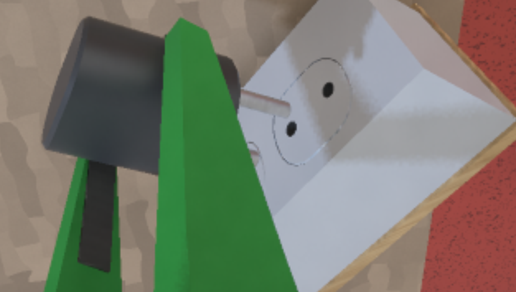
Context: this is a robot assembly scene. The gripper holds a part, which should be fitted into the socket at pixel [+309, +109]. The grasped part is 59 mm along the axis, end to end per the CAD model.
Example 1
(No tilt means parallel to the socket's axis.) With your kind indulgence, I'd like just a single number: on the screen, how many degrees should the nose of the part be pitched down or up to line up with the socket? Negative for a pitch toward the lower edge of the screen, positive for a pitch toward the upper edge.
-8°

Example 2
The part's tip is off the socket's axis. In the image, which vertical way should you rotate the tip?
Down

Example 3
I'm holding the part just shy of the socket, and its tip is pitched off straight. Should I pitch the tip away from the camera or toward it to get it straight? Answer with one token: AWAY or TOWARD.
AWAY

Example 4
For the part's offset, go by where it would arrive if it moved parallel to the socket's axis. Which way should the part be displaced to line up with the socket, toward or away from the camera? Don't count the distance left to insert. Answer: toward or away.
away

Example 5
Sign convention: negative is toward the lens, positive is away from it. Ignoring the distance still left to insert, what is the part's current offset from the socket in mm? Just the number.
-17.3

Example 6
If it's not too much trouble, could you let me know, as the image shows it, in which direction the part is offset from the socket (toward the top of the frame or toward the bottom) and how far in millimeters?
Toward the bottom of the frame, 11.3 mm

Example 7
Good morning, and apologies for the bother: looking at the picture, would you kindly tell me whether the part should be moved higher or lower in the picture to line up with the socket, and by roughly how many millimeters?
Higher, by 11.3 mm
